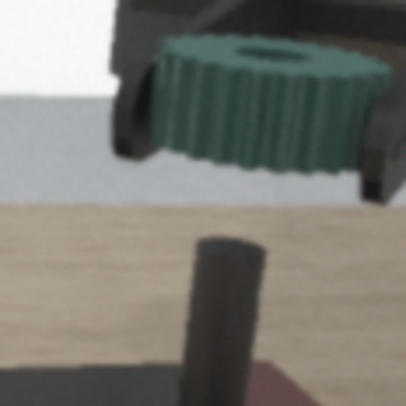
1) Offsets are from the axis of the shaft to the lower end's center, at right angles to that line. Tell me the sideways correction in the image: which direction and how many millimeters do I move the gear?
Left, 3.2 mm
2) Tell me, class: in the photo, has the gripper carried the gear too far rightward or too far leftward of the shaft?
It has carried it too far rightward.
